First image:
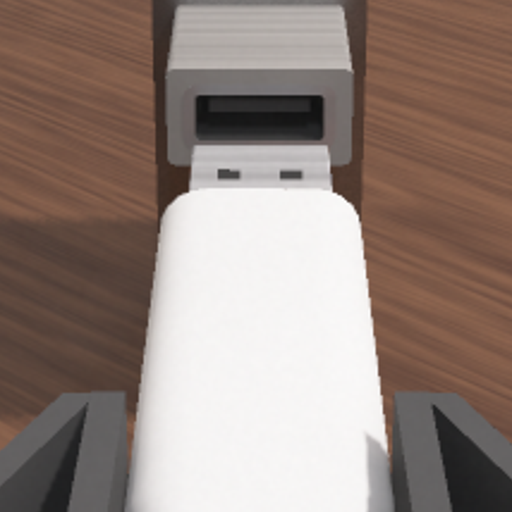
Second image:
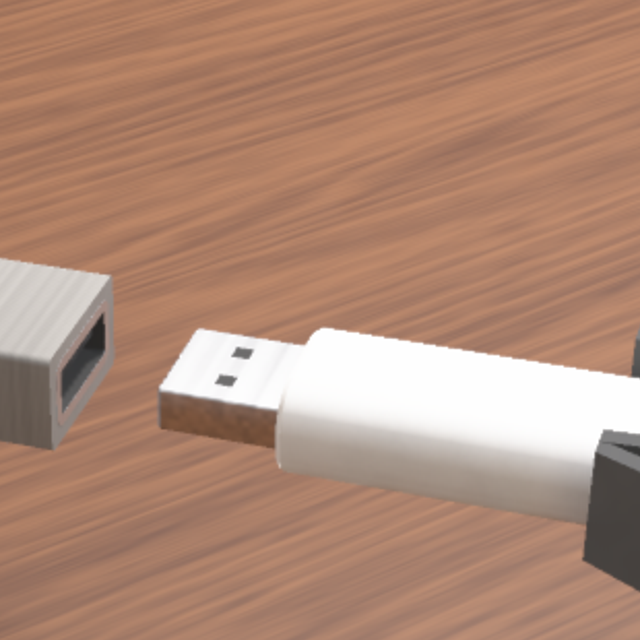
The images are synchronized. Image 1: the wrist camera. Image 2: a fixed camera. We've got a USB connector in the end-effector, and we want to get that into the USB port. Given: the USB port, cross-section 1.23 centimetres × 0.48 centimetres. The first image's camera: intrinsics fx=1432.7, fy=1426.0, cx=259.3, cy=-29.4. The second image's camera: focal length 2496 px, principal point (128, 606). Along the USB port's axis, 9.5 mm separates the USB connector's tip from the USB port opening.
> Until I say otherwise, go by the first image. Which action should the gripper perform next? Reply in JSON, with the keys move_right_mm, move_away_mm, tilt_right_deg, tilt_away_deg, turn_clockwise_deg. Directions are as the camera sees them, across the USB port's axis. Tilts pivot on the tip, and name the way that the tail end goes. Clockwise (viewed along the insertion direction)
{"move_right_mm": -0.1, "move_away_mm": 0.0, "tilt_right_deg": 0, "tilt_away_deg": 0, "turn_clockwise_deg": 0}
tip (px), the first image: (260, 166)
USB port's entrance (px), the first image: (259, 117)
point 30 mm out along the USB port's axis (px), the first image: (259, 295)
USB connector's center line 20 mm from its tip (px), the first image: (260, 292)
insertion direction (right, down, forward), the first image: [0.00, -0.35, 0.94]
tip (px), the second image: (177, 377)
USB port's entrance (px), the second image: (83, 362)
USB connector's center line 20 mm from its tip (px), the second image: (380, 412)
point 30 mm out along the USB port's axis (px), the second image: (385, 412)
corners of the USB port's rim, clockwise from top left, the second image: (103, 310), (104, 352), (61, 415), (60, 371)
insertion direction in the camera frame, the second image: [-0.94, -0.18, 0.27]
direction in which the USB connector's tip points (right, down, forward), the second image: [-0.94, -0.19, 0.27]
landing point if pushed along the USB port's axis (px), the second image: (83, 361)
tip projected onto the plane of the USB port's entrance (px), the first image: (260, 118)
